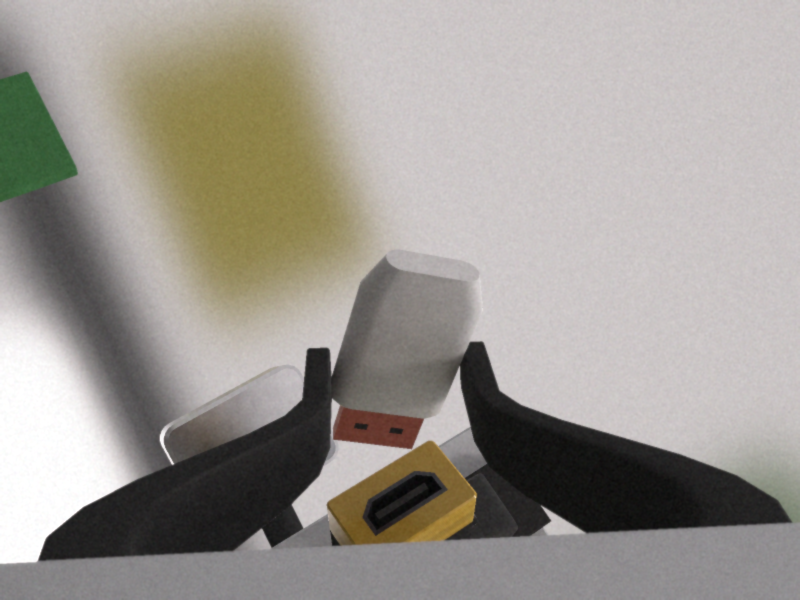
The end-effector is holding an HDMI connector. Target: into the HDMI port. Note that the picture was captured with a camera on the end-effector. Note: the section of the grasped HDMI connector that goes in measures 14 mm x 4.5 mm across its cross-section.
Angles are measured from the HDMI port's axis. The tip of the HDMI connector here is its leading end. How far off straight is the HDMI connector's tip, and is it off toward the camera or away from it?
12°, toward the camera
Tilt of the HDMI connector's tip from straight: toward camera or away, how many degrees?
Toward, 12°
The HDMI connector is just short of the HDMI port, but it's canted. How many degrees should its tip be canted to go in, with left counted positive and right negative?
-16°
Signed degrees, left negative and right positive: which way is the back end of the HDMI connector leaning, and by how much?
+16°
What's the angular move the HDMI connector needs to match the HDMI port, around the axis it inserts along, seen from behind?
31 degrees counterclockwise
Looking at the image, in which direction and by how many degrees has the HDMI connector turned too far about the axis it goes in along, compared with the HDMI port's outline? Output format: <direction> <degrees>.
clockwise 31
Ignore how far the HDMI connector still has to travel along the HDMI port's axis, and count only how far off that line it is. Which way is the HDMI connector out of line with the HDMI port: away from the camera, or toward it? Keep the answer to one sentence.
It is out of line away from the camera.
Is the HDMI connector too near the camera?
No
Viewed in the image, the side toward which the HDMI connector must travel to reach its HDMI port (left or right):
Right
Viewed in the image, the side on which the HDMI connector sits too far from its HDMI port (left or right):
Left
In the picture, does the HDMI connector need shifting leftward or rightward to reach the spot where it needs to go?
It needs shifting rightward.
